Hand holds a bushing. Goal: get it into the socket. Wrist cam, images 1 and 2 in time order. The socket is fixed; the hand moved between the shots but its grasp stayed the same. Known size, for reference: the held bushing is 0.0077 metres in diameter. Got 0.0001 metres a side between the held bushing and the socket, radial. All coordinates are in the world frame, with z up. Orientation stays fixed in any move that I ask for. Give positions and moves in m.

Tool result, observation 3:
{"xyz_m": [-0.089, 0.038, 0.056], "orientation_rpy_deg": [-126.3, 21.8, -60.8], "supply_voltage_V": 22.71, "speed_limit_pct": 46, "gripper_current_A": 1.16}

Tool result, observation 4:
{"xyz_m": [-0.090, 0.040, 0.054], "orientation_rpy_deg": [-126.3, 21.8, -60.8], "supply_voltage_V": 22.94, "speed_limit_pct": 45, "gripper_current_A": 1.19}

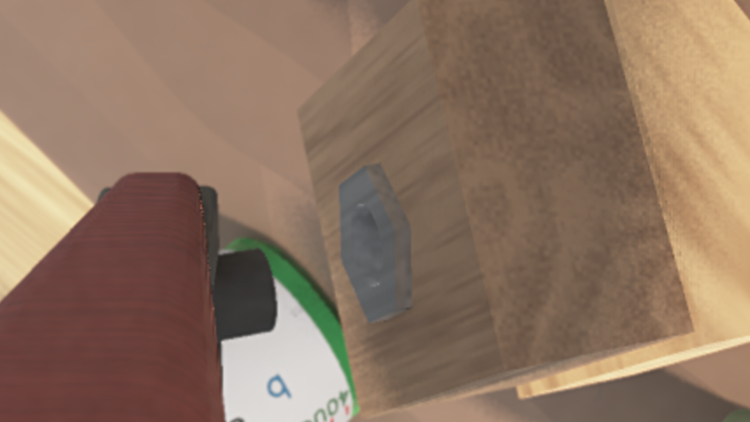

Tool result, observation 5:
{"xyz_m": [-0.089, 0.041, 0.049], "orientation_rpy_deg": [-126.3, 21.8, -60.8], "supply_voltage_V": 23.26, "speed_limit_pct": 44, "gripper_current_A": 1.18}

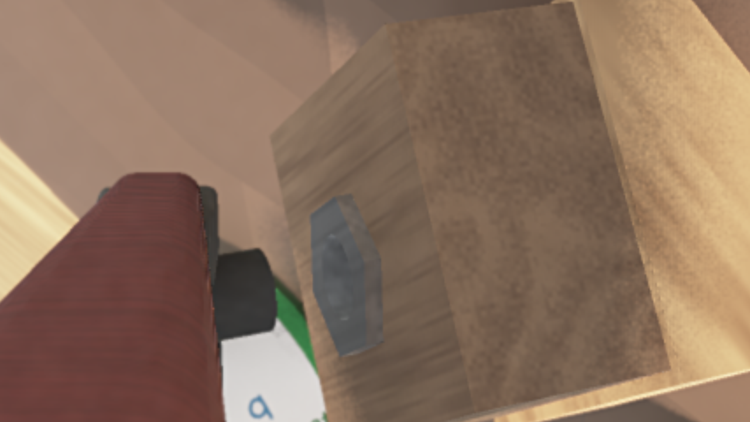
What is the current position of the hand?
[-0.089, 0.041, 0.049]
